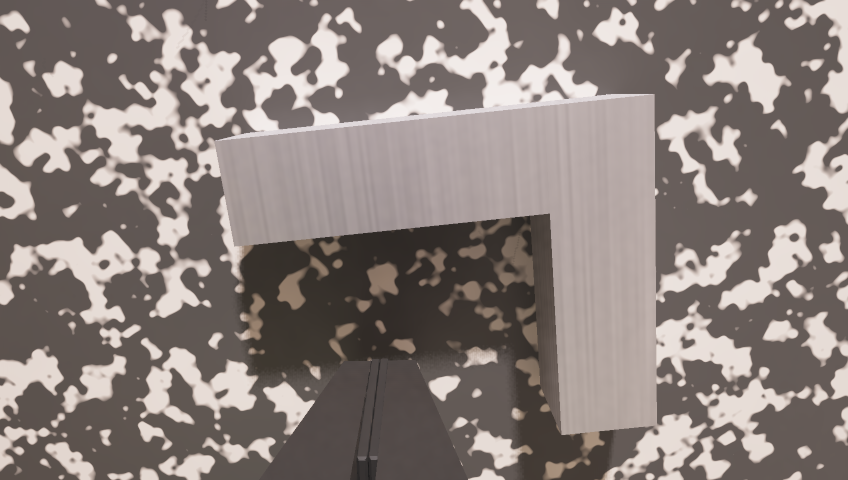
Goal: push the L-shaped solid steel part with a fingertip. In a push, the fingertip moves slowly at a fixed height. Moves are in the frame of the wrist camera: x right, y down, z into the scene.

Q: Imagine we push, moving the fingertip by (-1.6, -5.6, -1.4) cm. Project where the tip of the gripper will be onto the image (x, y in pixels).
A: (308, 148)

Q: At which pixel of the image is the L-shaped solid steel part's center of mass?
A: (496, 219)

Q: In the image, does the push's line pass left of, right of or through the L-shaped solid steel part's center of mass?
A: Left of it

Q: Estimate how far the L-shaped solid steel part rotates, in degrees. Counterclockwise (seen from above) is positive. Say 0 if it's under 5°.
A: -23

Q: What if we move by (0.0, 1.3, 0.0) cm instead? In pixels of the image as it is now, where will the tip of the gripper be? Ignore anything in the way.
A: (380, 429)

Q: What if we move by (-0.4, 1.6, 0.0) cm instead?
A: (363, 441)

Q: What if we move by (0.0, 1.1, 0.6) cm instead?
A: (382, 413)
